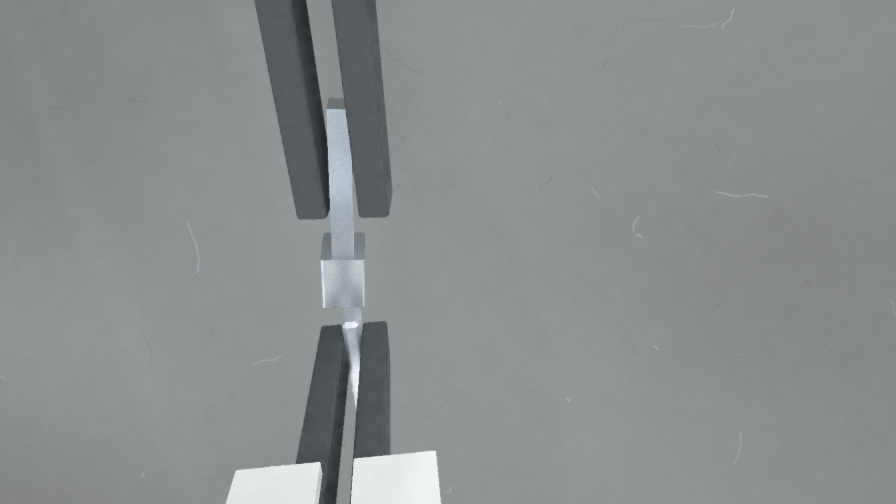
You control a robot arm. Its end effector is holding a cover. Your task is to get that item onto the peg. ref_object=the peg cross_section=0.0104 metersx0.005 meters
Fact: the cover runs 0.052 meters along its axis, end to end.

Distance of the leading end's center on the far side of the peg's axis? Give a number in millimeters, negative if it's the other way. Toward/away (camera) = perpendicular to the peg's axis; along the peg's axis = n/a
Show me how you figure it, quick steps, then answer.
Leading end at x=344, y=292, peg at x=350, y=313
Gap along the axis ≈ 11.2 mm
Pushed straight on, it lands at x=349, y=323
Its miss has a component of 9.6 px toward the camera
Scale that way ≈ 2.12 px/mm
Offset = 9.6 / 2.12 = 4.5 mm
Answer: -4.5
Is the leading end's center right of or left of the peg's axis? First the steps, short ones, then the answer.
Leading end at x=344, y=292, peg at x=350, y=313
Gap along the axis ≈ 11.2 mm
Pushed straight on, it lands at x=349, y=323
Its miss has a component of 2.5 px left
Scale that way ≈ 3.49 px/mm
Offset = 2.5 / 3.49 = 0.7 mm
Answer: left
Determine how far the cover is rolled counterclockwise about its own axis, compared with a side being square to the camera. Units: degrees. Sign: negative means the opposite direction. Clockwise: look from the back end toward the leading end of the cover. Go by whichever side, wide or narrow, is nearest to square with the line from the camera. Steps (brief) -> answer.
Across its leading end, its midline runs from x=324, y=292 to x=365, y=291
Square to the camera, that would run from x=324, y=293 to x=365, y=291
So it's rolled about 2° clockwise
Answer: -2
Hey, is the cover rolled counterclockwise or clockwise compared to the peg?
counterclockwise
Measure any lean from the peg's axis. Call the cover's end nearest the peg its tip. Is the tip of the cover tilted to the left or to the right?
The tip is tilted to the left.
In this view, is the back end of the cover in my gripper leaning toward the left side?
No
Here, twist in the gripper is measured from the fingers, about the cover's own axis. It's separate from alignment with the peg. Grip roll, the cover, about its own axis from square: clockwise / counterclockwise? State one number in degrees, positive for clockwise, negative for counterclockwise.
-8
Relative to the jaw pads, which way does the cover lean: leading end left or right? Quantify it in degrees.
left, 5°
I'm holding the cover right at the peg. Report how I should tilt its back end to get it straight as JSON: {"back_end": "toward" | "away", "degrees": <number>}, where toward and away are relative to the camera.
{"back_end": "toward", "degrees": 5}
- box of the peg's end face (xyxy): [345, 305, 355, 322]
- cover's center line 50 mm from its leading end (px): x=339, y=110
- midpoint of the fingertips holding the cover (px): x=346, y=205
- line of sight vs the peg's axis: 52°
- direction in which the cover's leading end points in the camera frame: [-0.06, 0.89, 0.44]
